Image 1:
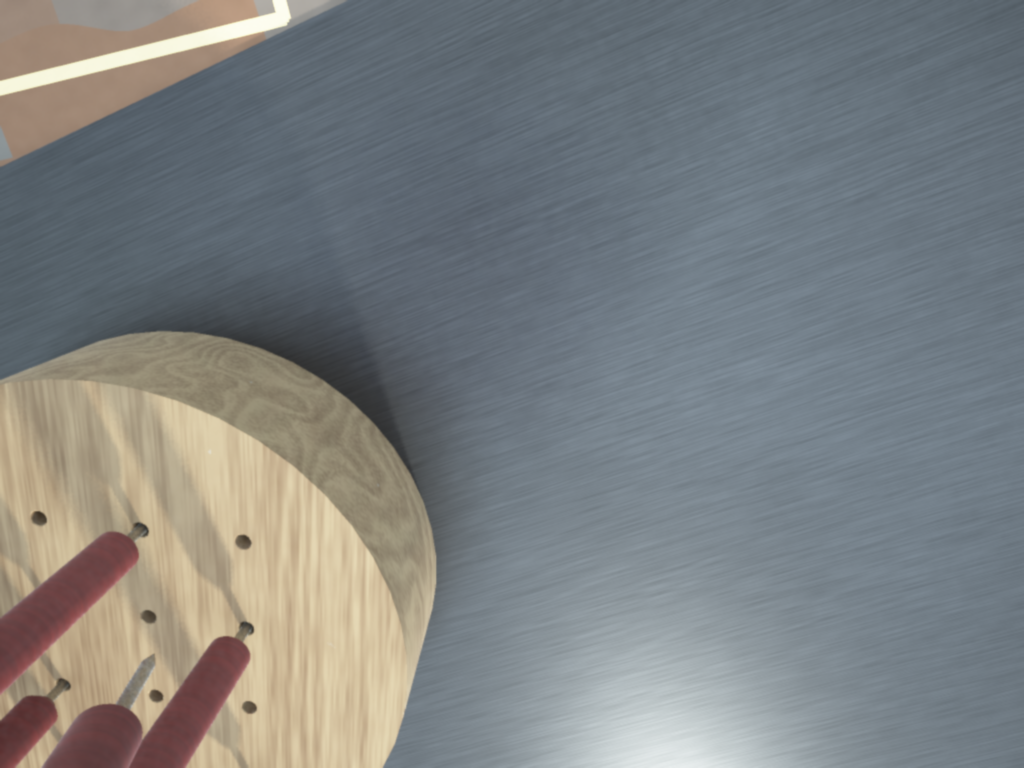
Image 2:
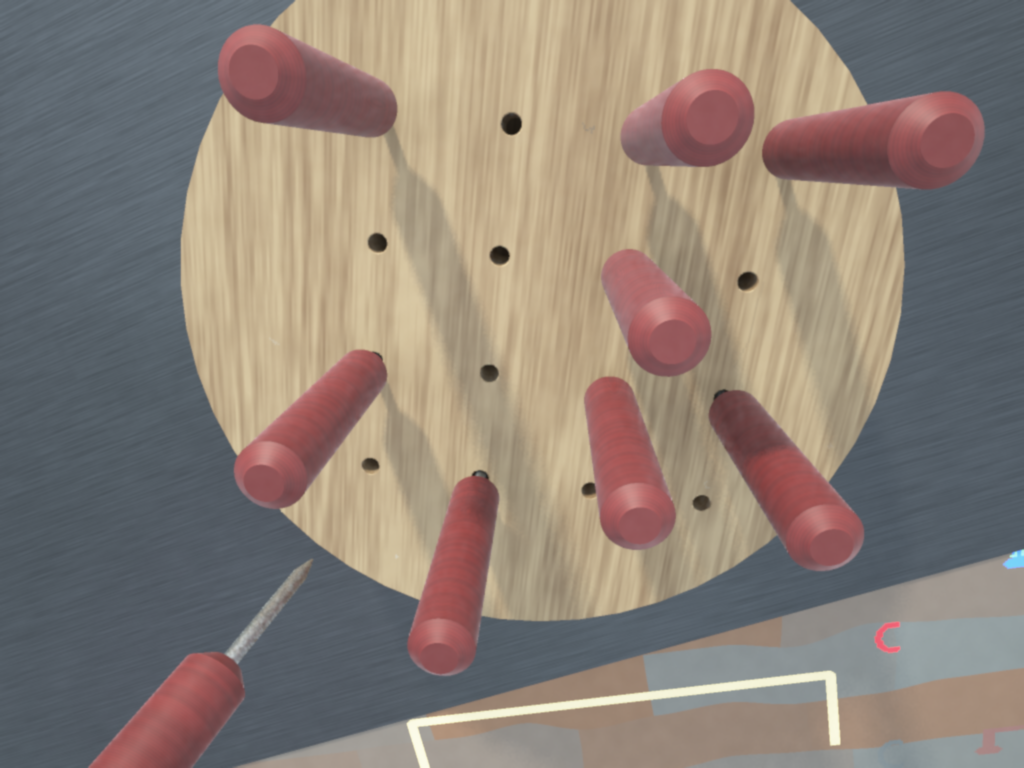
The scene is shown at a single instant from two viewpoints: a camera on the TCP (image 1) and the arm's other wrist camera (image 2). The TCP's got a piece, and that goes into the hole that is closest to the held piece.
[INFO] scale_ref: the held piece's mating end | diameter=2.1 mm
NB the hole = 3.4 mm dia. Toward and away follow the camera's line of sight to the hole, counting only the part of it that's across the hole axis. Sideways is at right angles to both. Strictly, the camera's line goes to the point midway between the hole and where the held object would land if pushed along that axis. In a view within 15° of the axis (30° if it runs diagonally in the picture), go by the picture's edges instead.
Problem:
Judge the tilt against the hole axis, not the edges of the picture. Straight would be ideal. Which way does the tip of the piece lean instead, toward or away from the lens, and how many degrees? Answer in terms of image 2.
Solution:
Toward the lens, 19°
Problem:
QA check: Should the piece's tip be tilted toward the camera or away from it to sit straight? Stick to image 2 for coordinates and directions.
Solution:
The tip should be tilted 19° away from the camera.
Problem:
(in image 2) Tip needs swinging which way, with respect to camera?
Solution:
Away from the camera.
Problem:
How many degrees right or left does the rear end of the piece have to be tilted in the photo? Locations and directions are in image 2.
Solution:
7° right.
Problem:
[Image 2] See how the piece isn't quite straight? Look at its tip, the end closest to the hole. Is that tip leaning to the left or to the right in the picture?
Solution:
Right
